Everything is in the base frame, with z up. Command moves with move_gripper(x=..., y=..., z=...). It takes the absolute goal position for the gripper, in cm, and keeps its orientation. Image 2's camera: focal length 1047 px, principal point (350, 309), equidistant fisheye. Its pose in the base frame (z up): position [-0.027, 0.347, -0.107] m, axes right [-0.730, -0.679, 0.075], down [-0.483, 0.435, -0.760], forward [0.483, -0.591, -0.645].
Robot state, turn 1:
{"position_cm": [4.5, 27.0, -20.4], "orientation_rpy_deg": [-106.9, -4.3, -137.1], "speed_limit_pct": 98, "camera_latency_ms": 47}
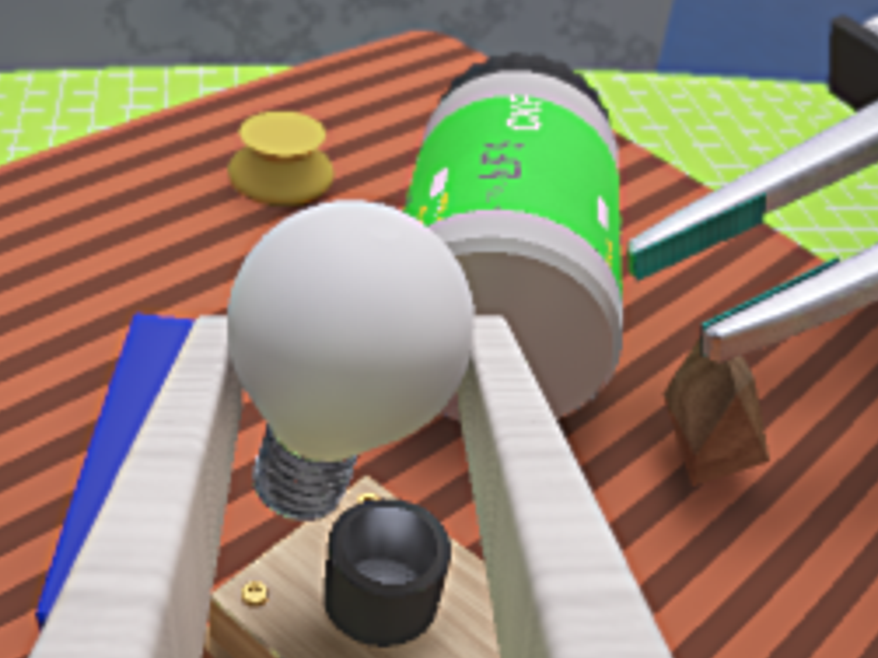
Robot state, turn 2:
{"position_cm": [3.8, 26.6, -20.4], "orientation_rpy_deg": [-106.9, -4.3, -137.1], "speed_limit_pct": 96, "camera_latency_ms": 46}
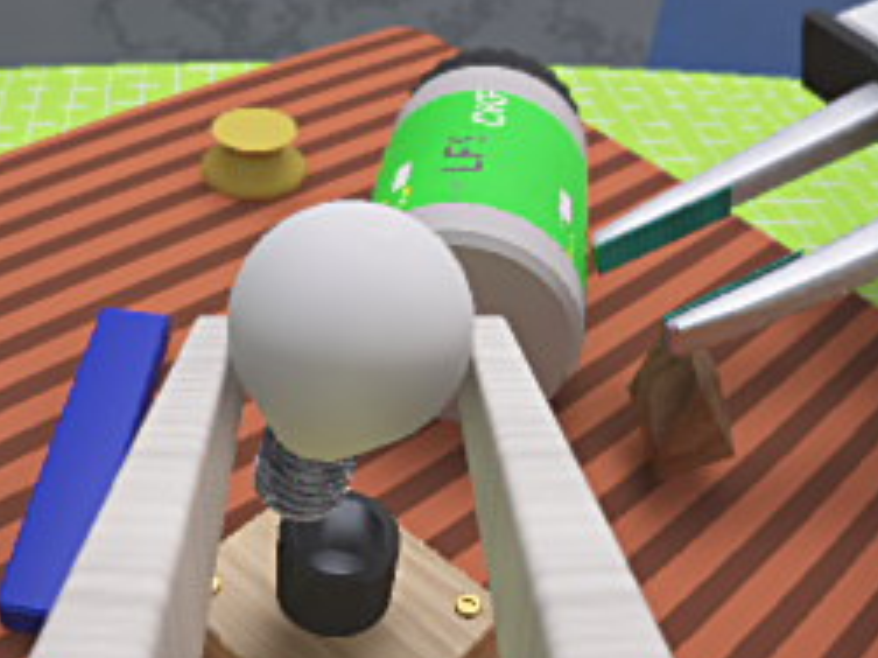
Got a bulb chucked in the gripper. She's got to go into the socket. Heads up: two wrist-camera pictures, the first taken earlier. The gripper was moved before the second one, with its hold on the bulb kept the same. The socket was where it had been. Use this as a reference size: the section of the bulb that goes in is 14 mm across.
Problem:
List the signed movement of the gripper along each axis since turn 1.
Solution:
[-0.7, -0.4, 0.0]
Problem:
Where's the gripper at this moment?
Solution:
[3.8, 26.6, -20.4]
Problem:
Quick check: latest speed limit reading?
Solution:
96%
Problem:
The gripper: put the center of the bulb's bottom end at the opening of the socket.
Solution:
move_gripper(x=3.3, y=26.1, z=-21.6)
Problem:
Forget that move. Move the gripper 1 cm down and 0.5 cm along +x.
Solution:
move_gripper(x=4.3, y=26.6, z=-21.4)
